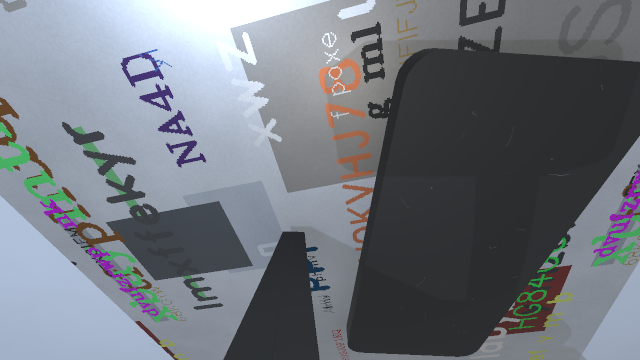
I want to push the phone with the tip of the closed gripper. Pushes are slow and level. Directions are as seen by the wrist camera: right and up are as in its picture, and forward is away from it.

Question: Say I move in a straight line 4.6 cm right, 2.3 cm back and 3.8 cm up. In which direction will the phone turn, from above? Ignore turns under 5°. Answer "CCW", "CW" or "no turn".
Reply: CW

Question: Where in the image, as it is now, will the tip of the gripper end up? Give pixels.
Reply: [427, 147]

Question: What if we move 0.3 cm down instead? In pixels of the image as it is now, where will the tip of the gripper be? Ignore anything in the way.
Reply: [294, 250]
